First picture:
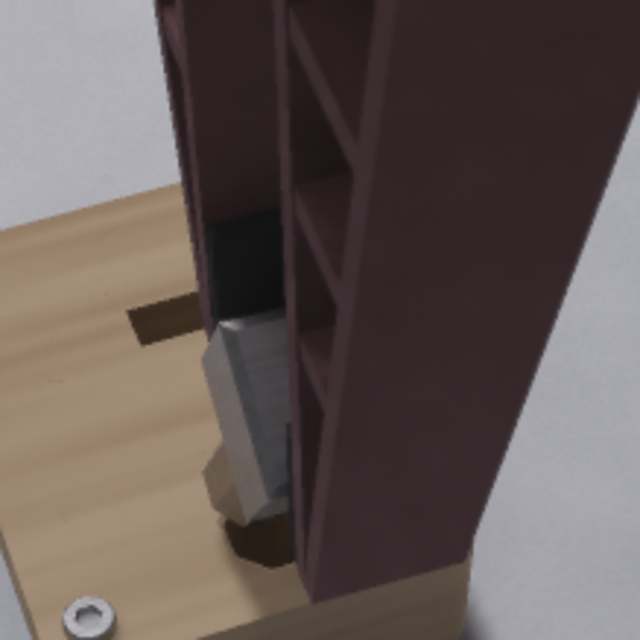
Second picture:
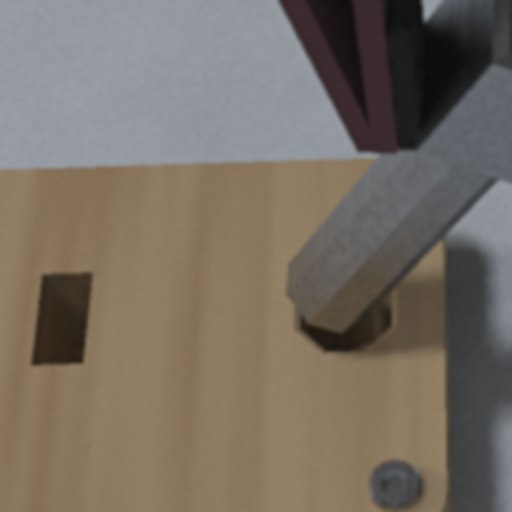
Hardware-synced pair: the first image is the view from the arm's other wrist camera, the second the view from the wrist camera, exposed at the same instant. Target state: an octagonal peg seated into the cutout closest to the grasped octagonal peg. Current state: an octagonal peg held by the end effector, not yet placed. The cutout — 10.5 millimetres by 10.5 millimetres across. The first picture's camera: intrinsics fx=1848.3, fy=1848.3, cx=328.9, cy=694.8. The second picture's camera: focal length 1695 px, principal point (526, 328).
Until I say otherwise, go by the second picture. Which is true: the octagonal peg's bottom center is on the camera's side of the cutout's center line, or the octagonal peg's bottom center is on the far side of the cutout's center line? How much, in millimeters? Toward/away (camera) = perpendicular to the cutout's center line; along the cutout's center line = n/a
1.8 mm to the camera's side
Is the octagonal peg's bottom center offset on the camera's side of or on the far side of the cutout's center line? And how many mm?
1.8 mm to the camera's side
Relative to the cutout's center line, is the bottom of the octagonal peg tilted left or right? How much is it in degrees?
29.6° left
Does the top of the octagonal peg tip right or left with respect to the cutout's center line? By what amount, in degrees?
29.6° right
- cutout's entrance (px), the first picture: (274, 523)
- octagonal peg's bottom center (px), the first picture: (250, 479)
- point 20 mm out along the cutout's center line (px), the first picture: (269, 406)
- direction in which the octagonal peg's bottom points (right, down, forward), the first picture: [-0.17, 0.03, 0.99]
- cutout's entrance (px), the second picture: (345, 308)
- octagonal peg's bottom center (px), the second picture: (327, 290)
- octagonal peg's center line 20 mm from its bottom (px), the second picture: (410, 198)
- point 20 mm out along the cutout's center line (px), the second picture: (328, 209)
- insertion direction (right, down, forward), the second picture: [0.00, 0.50, 0.86]
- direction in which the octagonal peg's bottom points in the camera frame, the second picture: [-0.50, 0.45, 0.74]
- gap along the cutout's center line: 7.3 mm
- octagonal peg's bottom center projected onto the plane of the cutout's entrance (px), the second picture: (334, 324)
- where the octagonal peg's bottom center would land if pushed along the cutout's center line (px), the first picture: (253, 519)
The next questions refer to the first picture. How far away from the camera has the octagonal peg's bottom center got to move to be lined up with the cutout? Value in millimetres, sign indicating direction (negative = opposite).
-0.6
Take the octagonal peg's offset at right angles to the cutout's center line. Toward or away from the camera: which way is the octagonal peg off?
Away from the camera
